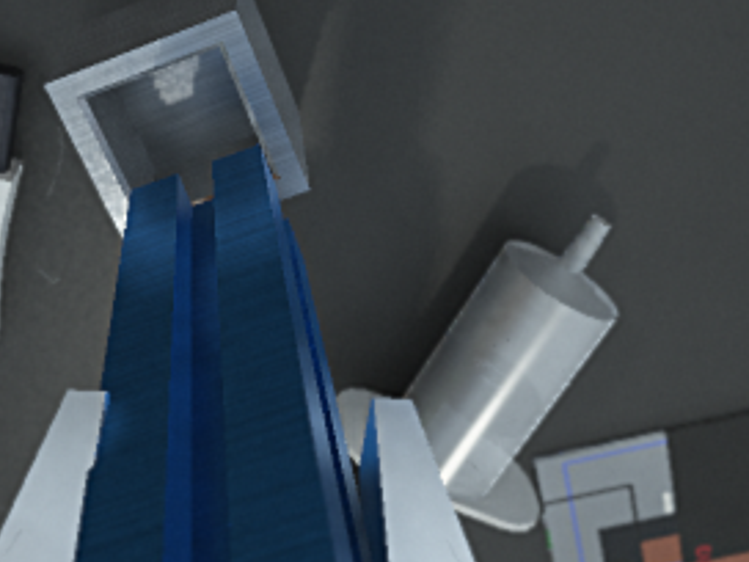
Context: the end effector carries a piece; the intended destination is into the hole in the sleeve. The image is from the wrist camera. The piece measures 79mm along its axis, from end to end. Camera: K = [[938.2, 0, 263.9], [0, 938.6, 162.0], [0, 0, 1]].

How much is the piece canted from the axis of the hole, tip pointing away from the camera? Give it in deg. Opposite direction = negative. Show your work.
If it were straight, the piece would be seen about 27° from end-on
It's seen about 26° from end-on
Its rear end leans 27 - 26 = 1° closer to the camera, so its tip points farther from the camera
=> 1
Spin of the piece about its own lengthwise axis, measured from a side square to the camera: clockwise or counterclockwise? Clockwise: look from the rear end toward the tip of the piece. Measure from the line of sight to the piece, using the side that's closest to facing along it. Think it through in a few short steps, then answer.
Across its tip, its midline runs from (156,247) to (282,203)
Square to the camera, that would run from (151,229) to (285,221)
So it's rolled about 17° counterclockwise
=> Counterclockwise
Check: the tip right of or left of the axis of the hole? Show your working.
Tip at (219,225), hole at (180,138)
Gap along the axis ≈ 7.5 mm
Pushed straight in, it lands at (220,203)
Its miss has a component of 47.5 px right
Scale that way ≈ 6.51 px/mm
Offset = 47.5 / 6.51 = 7.3 mm
=> Right
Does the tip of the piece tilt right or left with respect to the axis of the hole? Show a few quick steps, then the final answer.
Tip at (219,225)
50 mm back along its center line: (231,444)
If it were straight, that would be at (204,452)
The difference has a component of 26.2 px right
At about 10.02 px/mm, that's 26.2 / 10.02 = 2.6 mm
Its rear end leans asin(2.6 / 50) = 3° that way, so its tip points left
=> Left
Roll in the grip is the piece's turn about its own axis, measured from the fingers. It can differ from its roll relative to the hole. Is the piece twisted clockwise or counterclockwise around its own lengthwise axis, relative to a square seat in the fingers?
Counterclockwise
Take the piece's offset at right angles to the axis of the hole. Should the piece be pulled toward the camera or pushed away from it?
pulled
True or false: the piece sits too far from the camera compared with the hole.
True
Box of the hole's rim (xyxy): [84, 48, 273, 222]
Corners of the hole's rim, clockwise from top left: (84,100), (219,48), (273,175), (144,222)
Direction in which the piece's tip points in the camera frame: [-0.07, -0.37, 0.92]
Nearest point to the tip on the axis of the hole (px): (176,157)
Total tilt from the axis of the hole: 3 degrees
